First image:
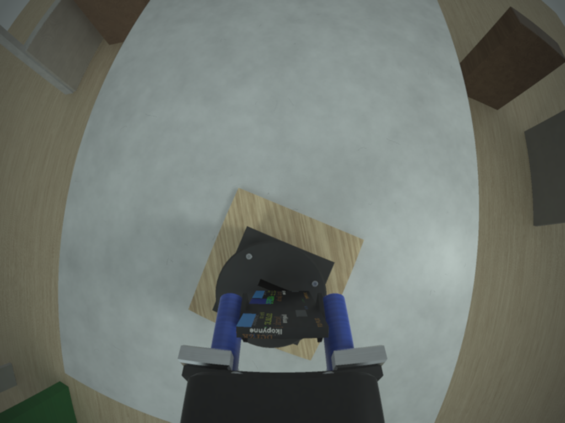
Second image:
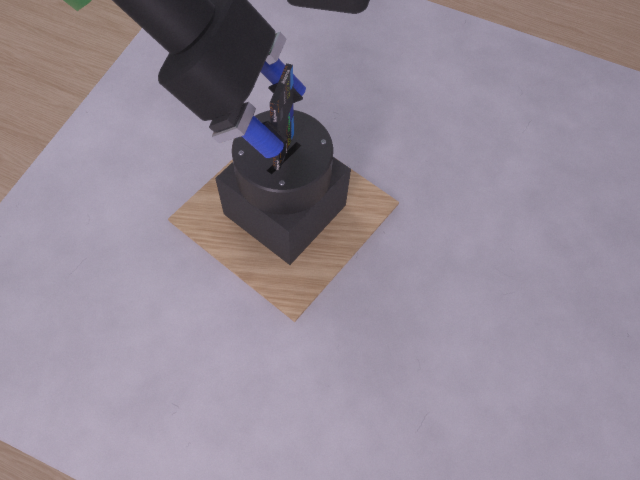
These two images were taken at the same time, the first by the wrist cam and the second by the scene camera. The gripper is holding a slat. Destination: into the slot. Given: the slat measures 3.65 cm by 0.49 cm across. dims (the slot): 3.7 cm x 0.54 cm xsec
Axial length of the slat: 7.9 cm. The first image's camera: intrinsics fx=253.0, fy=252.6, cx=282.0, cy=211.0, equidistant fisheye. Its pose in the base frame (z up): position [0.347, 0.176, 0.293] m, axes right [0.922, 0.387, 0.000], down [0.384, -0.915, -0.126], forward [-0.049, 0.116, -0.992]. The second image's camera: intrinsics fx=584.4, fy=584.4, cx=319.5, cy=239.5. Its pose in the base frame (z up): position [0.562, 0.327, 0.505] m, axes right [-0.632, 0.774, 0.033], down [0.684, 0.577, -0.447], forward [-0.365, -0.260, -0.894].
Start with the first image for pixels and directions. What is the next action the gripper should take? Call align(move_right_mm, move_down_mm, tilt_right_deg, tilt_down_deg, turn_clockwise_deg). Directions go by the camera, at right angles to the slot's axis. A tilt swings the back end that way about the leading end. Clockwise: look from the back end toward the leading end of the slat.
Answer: align(-0.1, 0.1, 0, 0, 23)
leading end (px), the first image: (282, 294)
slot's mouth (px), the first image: (282, 291)
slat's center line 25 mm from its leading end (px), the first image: (282, 302)
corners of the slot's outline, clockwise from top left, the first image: (260, 278), (307, 297), (304, 304), (257, 285)
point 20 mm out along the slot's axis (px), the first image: (282, 297)
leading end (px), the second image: (284, 151)
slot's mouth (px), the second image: (284, 157)
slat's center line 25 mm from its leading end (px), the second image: (283, 132)
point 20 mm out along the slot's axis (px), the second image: (283, 142)
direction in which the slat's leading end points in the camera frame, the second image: [-0.03, 0.45, 0.89]
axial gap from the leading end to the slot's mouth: 9.2 mm
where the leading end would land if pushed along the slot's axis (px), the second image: (284, 157)
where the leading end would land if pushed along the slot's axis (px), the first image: (282, 291)

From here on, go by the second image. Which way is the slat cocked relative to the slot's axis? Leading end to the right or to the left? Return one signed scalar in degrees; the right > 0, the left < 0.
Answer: 0.0
